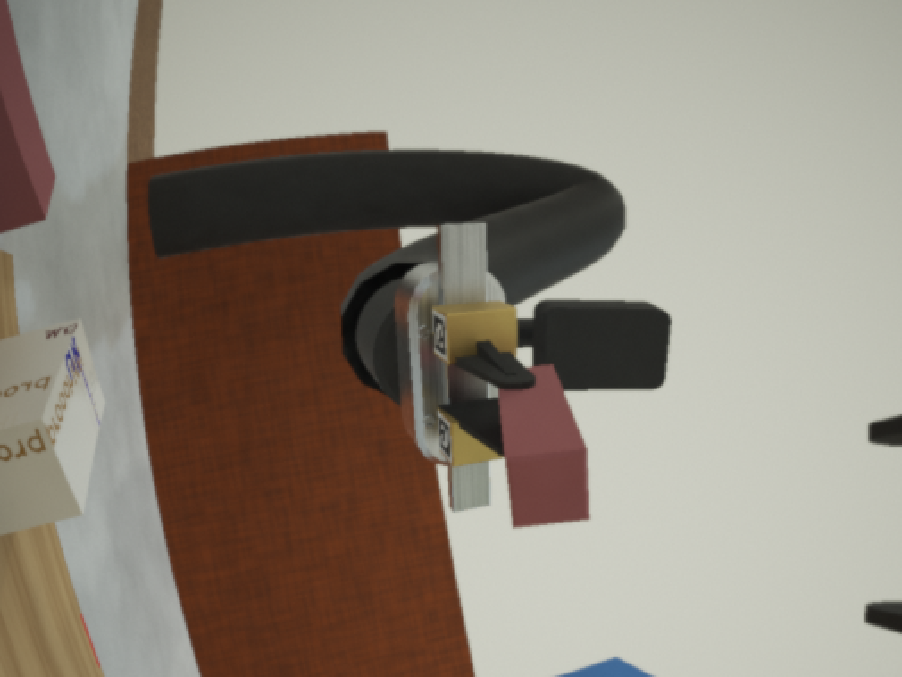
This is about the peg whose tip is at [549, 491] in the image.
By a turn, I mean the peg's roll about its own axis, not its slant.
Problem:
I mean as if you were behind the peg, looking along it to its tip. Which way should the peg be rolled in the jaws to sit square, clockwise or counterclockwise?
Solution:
counterclockwise
